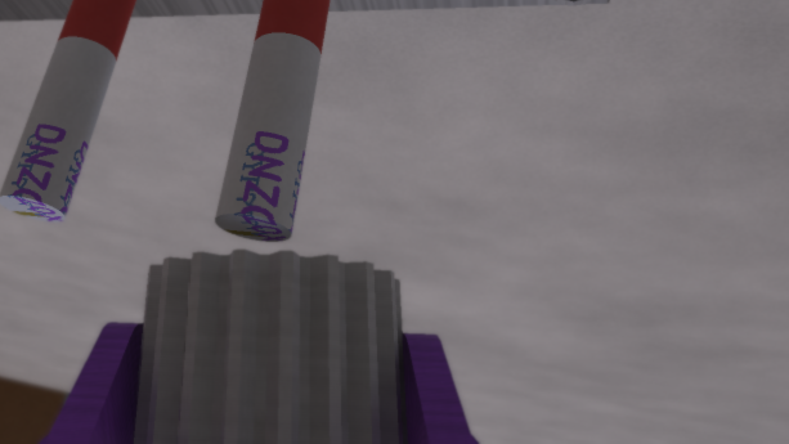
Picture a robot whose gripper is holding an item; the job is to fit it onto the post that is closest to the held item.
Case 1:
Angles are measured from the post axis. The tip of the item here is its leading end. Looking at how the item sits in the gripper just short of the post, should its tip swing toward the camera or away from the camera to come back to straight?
Its tip should swing 2.7° away from the camera.

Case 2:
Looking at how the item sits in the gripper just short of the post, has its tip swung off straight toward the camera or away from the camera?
Its tip has swung 2.7° toward the camera.

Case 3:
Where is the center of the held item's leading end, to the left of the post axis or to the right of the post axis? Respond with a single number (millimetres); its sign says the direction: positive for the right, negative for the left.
3

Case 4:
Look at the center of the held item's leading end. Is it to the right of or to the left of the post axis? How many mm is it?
Right, 3 mm

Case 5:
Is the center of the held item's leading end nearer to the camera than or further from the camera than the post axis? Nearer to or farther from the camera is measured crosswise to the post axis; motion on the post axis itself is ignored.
Nearer

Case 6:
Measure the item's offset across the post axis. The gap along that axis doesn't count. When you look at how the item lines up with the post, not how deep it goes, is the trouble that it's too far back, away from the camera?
No

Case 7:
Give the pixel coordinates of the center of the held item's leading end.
[272, 279]

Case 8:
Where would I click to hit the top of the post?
[252, 228]

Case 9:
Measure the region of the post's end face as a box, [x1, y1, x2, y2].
[214, 213, 291, 241]

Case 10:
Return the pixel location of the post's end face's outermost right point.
[291, 235]

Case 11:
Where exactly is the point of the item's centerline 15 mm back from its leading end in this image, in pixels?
[269, 418]

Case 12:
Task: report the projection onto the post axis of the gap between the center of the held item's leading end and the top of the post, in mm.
6 mm

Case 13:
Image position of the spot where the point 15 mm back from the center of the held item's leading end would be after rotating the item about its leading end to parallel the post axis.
[249, 414]

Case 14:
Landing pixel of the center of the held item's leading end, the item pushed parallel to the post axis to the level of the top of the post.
[280, 231]
